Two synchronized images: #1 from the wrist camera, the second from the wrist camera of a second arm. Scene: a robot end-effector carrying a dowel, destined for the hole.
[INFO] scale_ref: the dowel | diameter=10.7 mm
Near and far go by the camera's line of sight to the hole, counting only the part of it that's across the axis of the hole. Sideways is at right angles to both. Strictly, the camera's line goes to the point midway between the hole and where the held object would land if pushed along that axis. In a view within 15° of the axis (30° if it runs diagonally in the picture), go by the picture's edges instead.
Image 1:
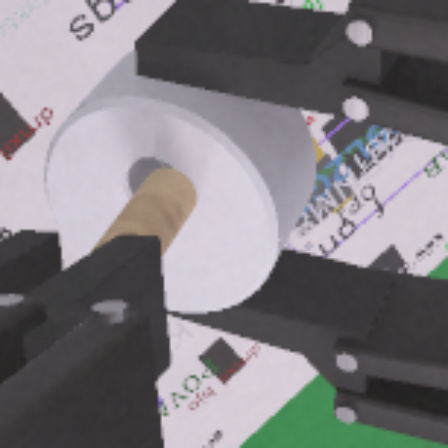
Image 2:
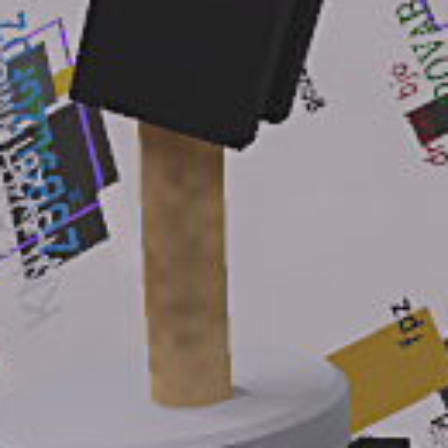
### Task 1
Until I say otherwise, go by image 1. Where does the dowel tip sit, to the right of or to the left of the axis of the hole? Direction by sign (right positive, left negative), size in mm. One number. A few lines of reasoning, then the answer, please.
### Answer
Tip at [170, 193], hole at [153, 187]
Gap along the axis ≈ 0.6 mm
Pushed straight in, it lands at [172, 191]
Its miss has a component of 17.2 px right
Scale that way ≈ 5.27 px/mm
Offset = 17.2 / 5.27 = 3.3 mm
Answer: 3.3
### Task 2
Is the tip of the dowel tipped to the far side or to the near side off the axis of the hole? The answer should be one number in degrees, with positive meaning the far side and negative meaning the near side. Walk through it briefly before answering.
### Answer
Tip at [170, 193]
10 mm back along its center line: [151, 219]
If it were straight, that would be at [150, 223]
The difference has a component of 3.6 px to the near side
At about 3.99 px/mm, that's 3.6 / 3.99 = 0.9 mm
Its rear end leans asin(0.9 / 10) = 5° that way, so its tip points to the far side
Answer: 5
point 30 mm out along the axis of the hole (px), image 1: [86, 282]
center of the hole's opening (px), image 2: [204, 390]
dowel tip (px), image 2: [191, 394]
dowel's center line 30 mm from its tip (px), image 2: [181, 160]
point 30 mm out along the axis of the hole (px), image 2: [181, 160]
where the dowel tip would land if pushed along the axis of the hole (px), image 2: [191, 399]
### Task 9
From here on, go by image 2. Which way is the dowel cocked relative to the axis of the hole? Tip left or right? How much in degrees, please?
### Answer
left, 3 degrees
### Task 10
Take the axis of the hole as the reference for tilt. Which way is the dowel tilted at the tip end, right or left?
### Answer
Left
